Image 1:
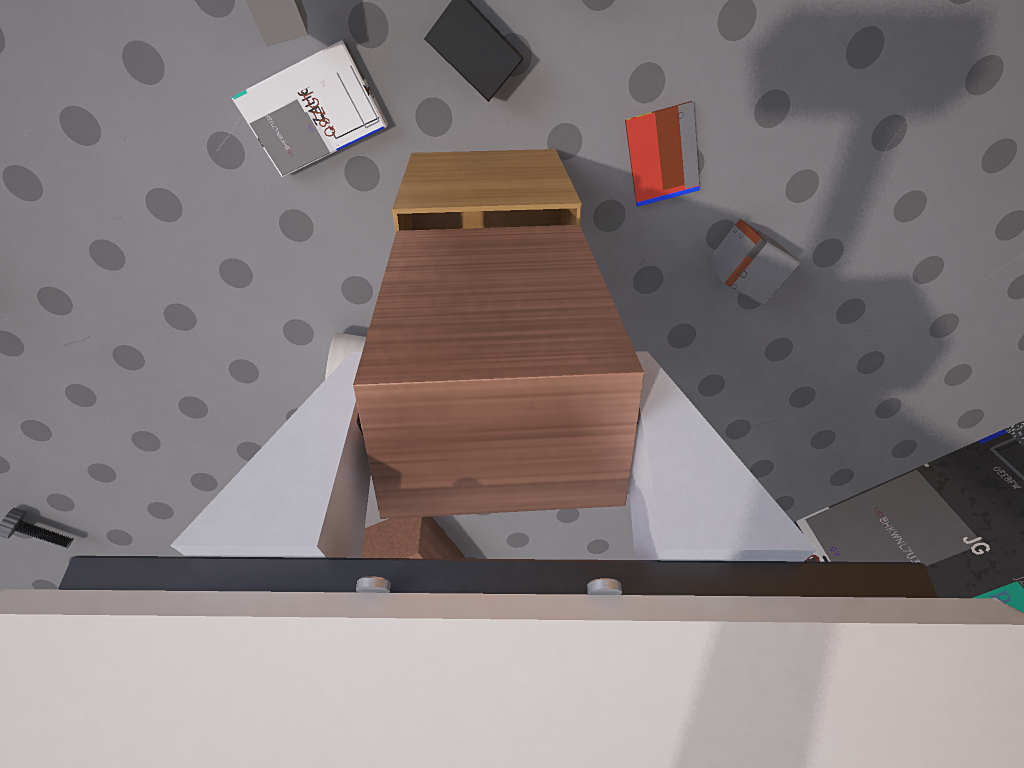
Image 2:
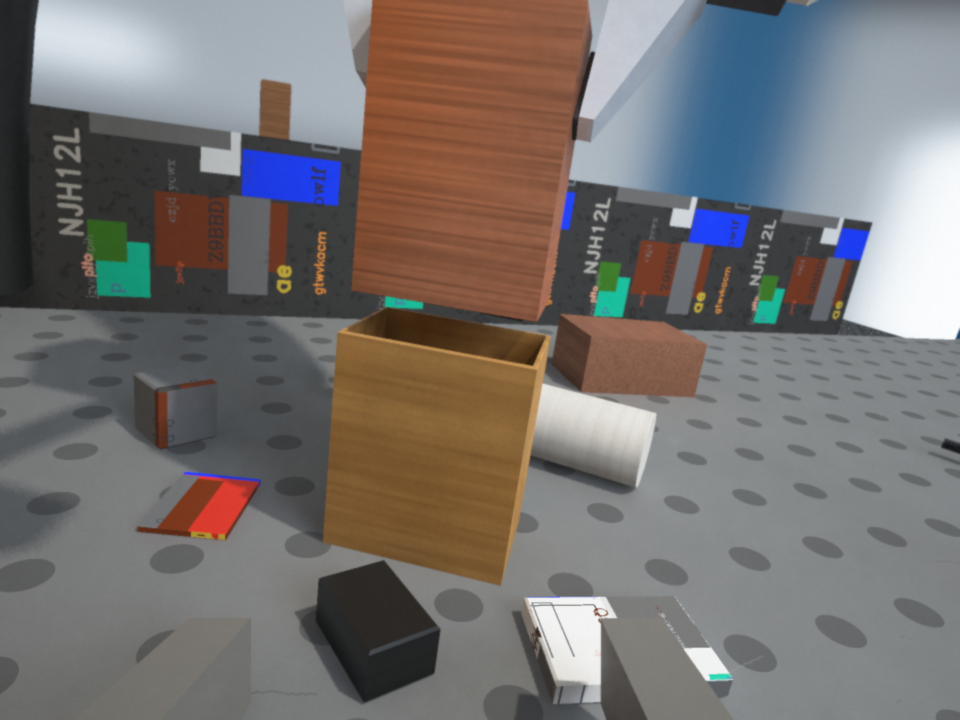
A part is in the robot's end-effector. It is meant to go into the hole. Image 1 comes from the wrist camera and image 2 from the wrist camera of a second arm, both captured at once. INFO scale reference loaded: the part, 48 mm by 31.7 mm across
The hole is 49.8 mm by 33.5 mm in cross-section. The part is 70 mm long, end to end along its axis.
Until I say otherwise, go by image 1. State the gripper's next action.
It's lined up and straight, so guide it straight in.
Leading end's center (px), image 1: (490,283)
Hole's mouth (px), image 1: (489,267)
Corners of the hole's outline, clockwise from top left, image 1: (396,213), (577,208), (571,315), (410,321)
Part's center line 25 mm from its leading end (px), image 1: (493,327)
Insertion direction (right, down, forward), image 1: [-0.06, -0.57, 0.82]
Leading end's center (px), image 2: (456,295)
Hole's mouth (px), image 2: (452,333)
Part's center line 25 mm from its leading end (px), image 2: (468,202)
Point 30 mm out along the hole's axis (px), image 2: (465,224)
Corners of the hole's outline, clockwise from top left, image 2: (343,330), (387,307), (546,335), (533,366)
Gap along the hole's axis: 10.7 mm
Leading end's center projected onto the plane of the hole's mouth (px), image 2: (452,333)
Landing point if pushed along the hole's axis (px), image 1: (489,267)
